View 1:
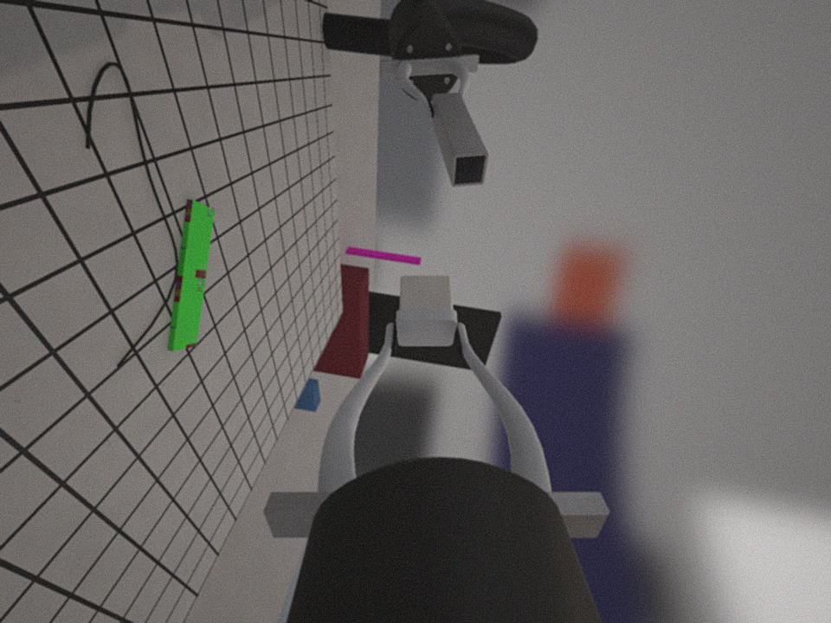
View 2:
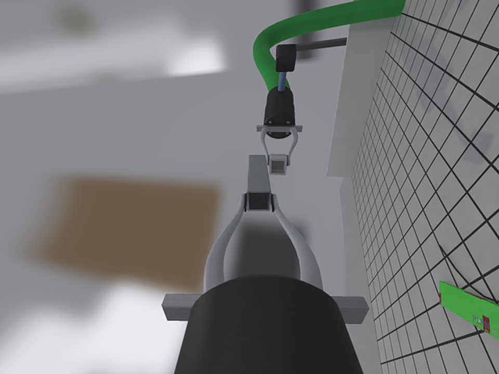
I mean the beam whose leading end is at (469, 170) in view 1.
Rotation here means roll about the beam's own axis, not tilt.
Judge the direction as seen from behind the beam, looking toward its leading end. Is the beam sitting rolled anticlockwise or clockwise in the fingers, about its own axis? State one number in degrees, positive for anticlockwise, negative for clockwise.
0
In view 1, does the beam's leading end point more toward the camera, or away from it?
toward
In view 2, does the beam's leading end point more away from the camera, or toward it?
away
